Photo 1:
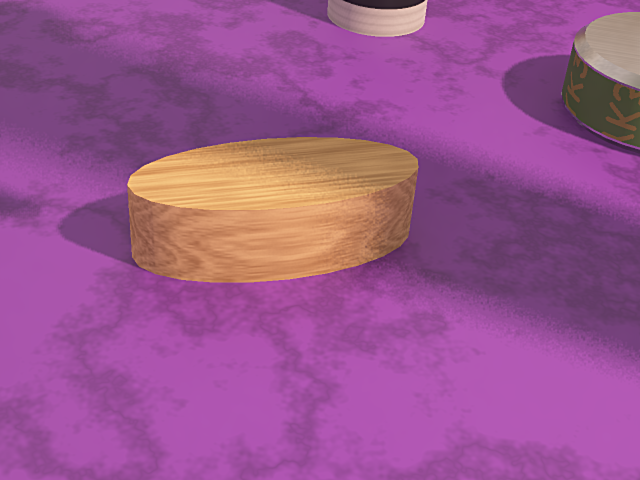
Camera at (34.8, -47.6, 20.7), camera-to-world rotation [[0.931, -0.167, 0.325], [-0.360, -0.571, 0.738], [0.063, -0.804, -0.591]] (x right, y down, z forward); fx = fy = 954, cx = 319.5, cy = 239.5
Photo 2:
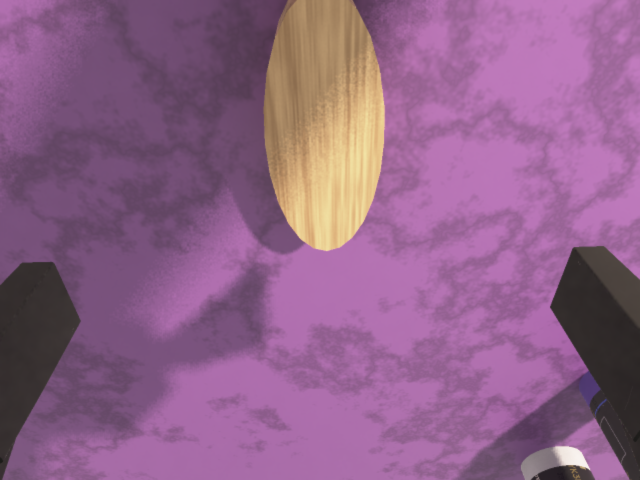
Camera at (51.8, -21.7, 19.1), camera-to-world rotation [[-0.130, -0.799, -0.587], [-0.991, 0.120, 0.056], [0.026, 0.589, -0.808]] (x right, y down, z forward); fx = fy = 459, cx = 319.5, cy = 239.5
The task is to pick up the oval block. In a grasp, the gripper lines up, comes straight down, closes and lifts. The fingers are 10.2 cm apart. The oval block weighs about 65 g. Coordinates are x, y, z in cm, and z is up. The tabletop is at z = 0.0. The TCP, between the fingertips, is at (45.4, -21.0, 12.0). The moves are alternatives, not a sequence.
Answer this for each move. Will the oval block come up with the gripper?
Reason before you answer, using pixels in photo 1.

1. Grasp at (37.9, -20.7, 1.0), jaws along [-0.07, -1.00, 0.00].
Open fingertips: (69, 162) and (100, 338)
Their height above the table: 1.0 cm
Way in: clear.
Between the pads: nothing. They close 0.8 cm to the side of it.
Answer: No.

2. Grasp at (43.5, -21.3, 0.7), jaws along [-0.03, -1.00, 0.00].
Open fingertips: (211, 157) and (291, 320)
Their height above the table: 0.7 cm
Way in: clear.
The fingers overlap it by 2.3 cm from their tips.
Width at the pads: 4.4 cm
Once gripped, the pads press on it head-on.
Weight: about 65 g
Center of mass: (276, 207), 1.1 cm horizontally from the middle of where it's gripped
The pads can hold that.
Answer: Yes.

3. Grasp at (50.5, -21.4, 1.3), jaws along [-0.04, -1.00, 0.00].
Open fingertips: (374, 121) and (485, 268)
Their height above the table: 1.3 cm
Way in: clear.
The fingers overlap it by 1.7 cm from their tips.
They only catch its edge, so the first finger pushes it aside.
Answer: No.

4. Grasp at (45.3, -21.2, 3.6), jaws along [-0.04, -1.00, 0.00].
Open fingertips: (256, 84) and (346, 235)
Their height above the table: 3.6 cm
Way in: clear.
Between the pads: nothing. They close 0.6 cm short of it.
Answer: No.

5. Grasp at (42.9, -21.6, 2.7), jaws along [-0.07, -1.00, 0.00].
Open fingertips: (201, 116) and (268, 280)
Their height above the table: 2.7 cm
Way in: clear.
The fingers overlap it by 0.3 cm from their tips.
Width at the pads: 4.2 cm
Once gripped, the pads press on it head-on.
Weight: about 65 g
Center of mass: (276, 207), 1.7 cm horizontally from the middle of where it's gripped
The pads can hold that.
Answer: Yes.

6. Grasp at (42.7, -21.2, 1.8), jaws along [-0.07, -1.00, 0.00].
Open fingertips: (194, 133) and (257, 297)
Their height above the table: 1.8 cm
Way in: clear.
The fingers overlap it by 1.2 cm from their tips.
Width at the pads: 4.2 cm
Once gripped, the pads press on it head-on.
Weight: about 65 g
Center of mass: (276, 207), 1.9 cm horizontally from the middle of where it's gripped
The pads can hold that.
Answer: Yes.
